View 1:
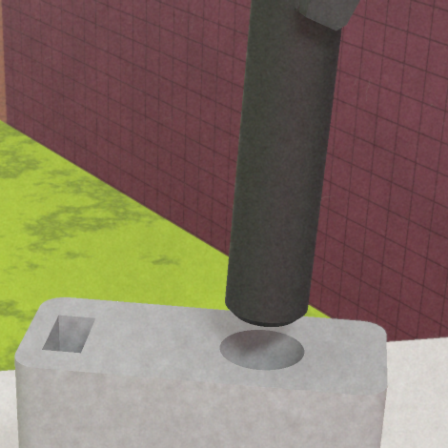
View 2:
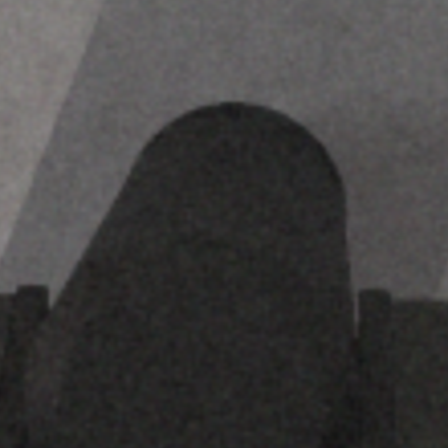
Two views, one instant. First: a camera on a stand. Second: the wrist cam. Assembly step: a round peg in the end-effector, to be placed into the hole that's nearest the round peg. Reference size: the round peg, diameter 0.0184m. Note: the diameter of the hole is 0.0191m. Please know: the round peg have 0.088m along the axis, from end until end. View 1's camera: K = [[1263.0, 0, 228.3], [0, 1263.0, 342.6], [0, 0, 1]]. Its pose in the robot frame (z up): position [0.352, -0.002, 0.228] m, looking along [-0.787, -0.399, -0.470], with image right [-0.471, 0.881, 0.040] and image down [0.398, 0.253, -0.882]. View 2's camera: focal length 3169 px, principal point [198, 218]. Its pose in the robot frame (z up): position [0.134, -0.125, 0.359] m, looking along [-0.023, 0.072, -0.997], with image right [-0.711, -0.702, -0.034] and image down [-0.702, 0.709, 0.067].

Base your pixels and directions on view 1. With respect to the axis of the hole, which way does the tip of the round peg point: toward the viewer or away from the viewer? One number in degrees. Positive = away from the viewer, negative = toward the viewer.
-0.8
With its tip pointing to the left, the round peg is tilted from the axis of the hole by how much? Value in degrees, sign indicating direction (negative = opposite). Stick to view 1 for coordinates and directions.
2.3
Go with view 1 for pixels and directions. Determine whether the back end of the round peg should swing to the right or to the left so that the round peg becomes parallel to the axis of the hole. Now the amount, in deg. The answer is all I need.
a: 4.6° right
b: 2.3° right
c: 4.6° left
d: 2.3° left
d
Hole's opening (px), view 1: [262, 349]
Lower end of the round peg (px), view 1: [265, 312]
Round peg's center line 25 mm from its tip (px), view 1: [276, 206]
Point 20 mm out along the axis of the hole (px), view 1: [266, 268]
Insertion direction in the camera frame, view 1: [-0.04, 0.88, 0.47]
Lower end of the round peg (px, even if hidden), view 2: [230, 226]
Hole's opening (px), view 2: [233, 215]
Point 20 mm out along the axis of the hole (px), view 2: [227, 232]
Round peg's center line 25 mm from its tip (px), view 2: [222, 264]
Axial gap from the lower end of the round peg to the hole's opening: 9.3 mm
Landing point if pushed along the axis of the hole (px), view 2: [233, 218]
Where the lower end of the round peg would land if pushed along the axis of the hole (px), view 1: [263, 349]
